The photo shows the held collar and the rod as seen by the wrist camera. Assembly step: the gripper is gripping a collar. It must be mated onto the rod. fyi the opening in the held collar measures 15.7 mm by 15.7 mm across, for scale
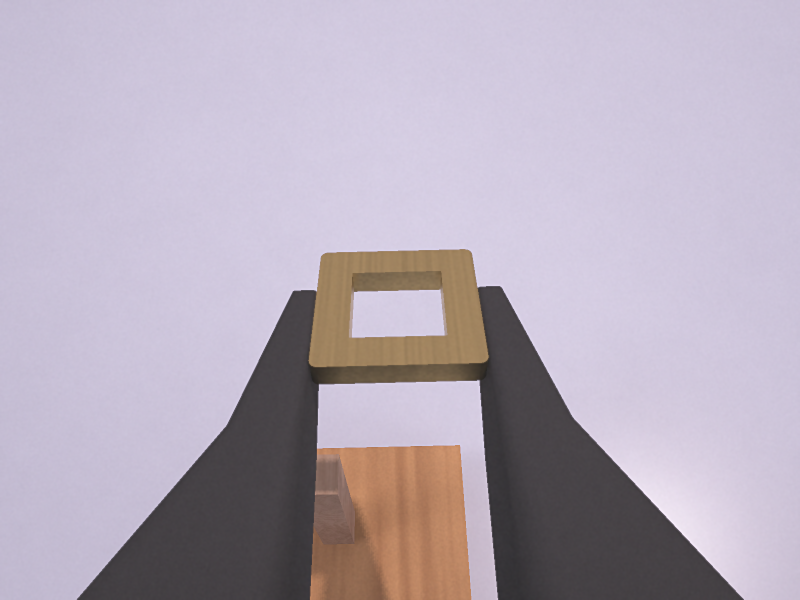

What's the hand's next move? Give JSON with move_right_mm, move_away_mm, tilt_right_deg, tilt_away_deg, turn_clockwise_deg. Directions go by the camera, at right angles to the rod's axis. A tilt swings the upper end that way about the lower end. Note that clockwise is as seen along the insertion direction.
{"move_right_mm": -19.7, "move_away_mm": -12.8, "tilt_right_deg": -2, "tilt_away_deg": -14, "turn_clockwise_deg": 0}
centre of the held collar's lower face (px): [397, 321]
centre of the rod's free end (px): [318, 474]
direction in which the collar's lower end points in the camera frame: [0.02, 0.73, 0.69]
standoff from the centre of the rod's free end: 34.1 mm
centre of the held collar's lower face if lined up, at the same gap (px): [292, 410]
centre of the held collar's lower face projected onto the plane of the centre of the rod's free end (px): [399, 399]
